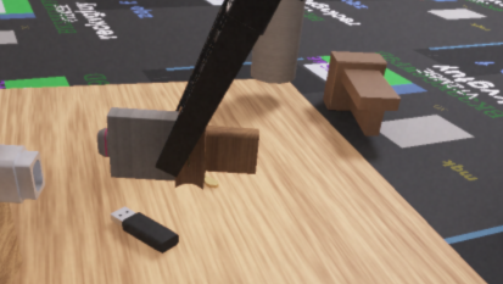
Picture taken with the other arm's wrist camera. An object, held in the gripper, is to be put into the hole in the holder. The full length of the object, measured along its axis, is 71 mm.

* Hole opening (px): (37, 175)
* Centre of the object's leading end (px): (99, 142)
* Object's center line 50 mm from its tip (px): (210, 148)
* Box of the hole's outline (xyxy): [32, 159, 42, 191]
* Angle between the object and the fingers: 66°
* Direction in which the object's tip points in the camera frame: [-1.00, -0.06, -0.02]
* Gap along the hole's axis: 24 mm
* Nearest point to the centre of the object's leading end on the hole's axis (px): (93, 179)
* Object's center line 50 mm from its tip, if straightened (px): (210, 148)
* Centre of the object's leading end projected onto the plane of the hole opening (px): (44, 138)
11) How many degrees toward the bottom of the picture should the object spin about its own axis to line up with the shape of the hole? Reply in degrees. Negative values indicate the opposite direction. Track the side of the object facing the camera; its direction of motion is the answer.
3
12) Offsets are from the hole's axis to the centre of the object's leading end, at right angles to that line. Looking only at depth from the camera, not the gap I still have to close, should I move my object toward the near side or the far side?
Toward the near side.
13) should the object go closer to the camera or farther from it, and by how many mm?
closer to the camera, 9 mm
